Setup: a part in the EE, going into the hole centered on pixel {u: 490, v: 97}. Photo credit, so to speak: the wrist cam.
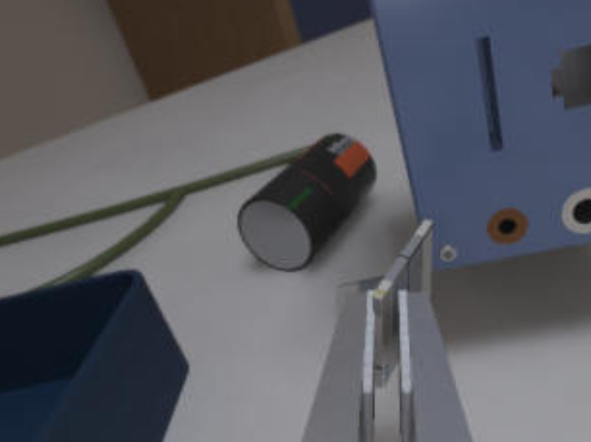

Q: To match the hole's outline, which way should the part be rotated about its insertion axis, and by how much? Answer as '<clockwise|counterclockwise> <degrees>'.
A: counterclockwise 13
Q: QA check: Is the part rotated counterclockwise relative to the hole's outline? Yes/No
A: No
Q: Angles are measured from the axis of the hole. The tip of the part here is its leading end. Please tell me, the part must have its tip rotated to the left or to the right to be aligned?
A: To the left.
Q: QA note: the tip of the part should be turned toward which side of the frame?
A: Left
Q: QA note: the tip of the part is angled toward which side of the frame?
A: Right
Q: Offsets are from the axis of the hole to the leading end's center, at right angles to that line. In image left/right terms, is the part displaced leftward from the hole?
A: Yes
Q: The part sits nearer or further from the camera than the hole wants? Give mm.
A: Further, 35.2 mm.
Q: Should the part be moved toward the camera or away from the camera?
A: toward the camera
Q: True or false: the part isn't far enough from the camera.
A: False
